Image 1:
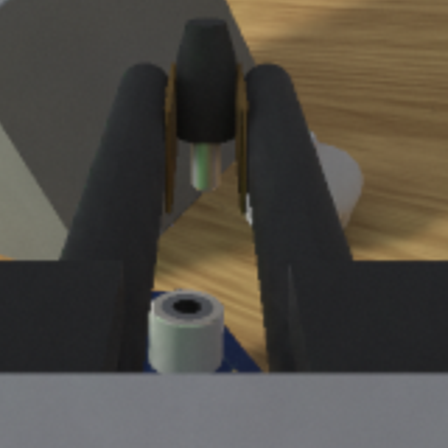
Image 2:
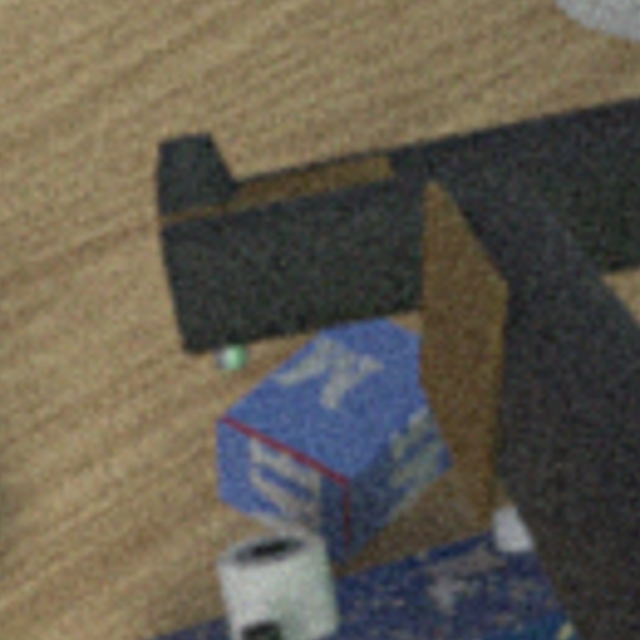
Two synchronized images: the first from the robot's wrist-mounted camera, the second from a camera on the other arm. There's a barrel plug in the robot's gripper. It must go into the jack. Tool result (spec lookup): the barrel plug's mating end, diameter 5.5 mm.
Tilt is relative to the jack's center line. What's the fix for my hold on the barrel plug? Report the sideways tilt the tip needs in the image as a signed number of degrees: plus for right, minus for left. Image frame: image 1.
-2°
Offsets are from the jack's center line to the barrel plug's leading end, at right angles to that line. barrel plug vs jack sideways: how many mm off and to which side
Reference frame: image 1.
2.9 mm, right
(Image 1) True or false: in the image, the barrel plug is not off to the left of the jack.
True
